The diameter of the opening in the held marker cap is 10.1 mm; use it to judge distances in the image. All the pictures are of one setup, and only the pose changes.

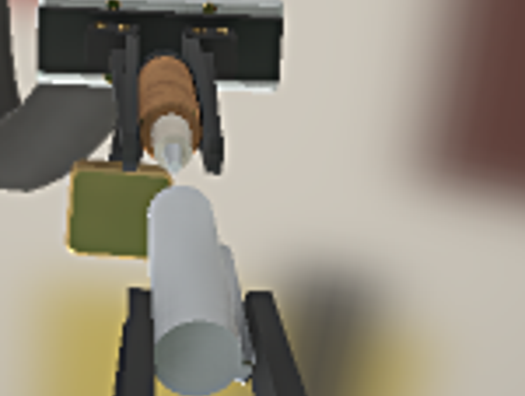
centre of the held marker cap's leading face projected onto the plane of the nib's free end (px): (174, 167)

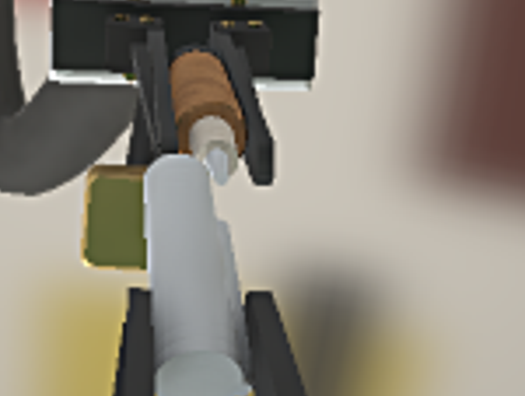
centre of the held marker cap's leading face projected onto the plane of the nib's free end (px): (176, 178)

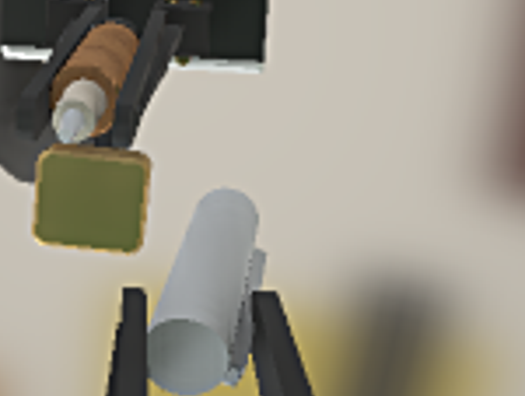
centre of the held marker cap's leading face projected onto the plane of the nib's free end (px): (226, 216)

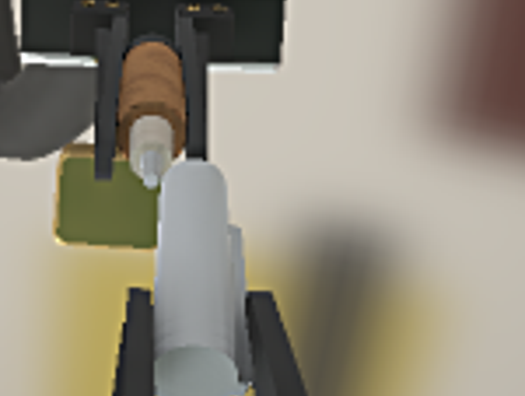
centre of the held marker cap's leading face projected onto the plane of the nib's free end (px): (192, 175)

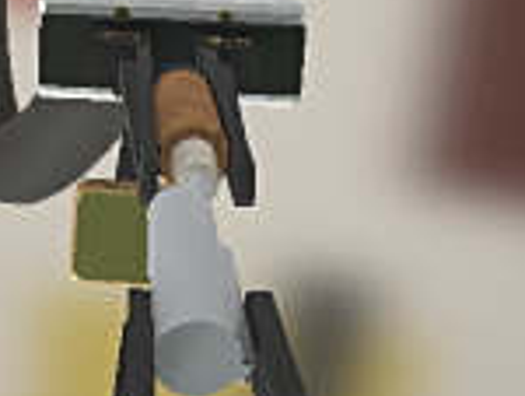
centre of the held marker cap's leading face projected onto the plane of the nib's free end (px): (180, 214)
